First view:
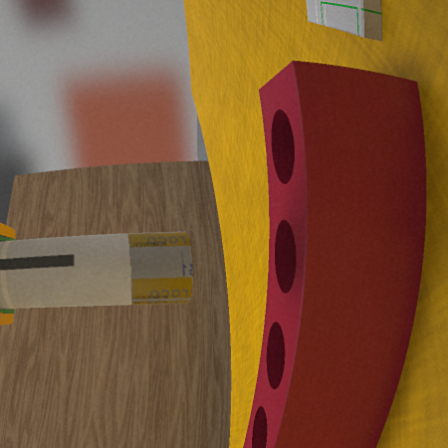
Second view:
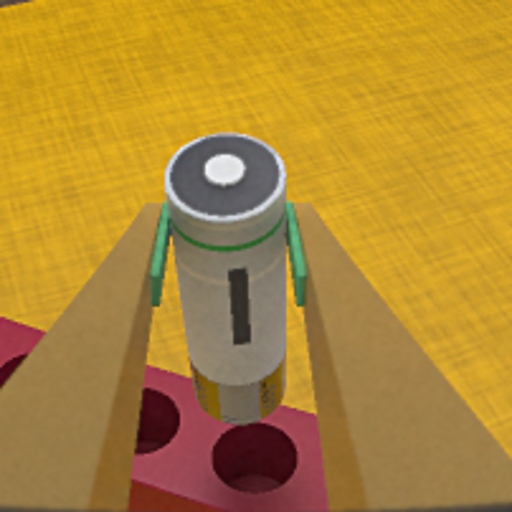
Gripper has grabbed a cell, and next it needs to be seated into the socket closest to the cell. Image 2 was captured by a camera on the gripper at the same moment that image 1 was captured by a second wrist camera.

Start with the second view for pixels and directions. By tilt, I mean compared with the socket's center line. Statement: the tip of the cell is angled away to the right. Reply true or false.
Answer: true
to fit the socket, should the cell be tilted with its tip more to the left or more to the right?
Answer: left
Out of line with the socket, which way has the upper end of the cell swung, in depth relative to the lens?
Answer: Toward the lens
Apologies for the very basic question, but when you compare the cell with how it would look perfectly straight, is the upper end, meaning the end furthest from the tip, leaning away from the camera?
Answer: No
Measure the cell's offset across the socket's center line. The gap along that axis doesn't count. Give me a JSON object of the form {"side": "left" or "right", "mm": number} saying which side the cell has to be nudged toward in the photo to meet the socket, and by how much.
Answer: {"side": "right", "mm": 4}
